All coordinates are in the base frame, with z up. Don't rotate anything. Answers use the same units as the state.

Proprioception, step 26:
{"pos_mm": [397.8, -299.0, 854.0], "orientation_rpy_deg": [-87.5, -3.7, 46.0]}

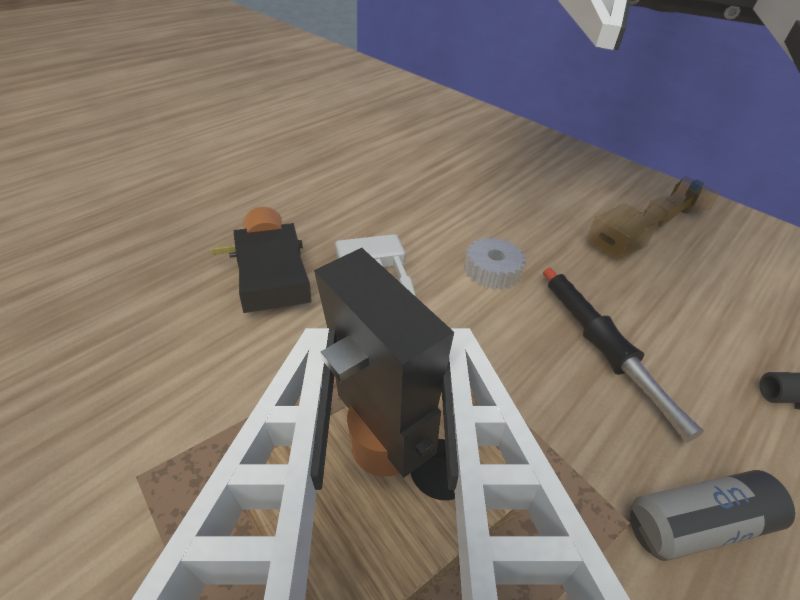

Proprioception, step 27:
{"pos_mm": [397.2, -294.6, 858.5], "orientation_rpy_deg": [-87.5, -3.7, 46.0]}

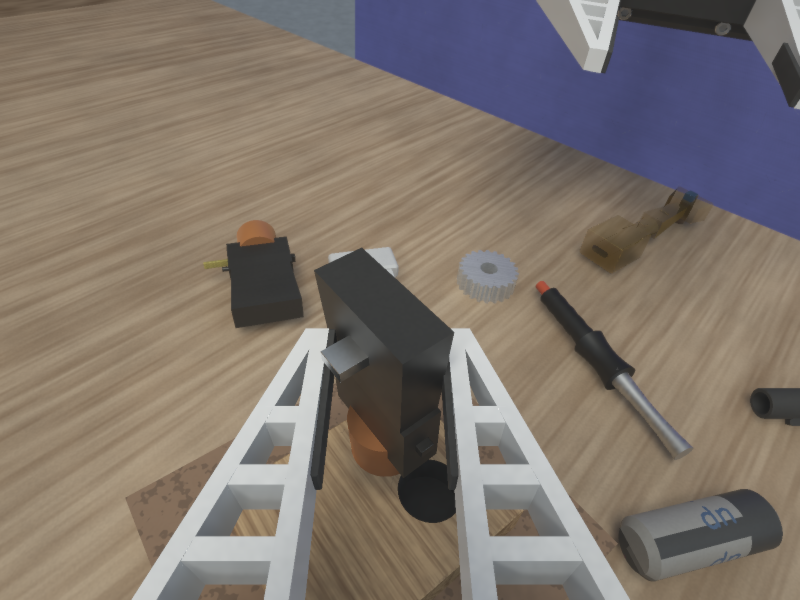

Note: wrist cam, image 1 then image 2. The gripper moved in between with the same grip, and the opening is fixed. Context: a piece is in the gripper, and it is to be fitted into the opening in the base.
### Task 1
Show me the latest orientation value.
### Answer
[-87.5, -3.7, 46.0]

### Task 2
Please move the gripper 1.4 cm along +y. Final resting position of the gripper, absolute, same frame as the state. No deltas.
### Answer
[397.2, -280.6, 858.5]
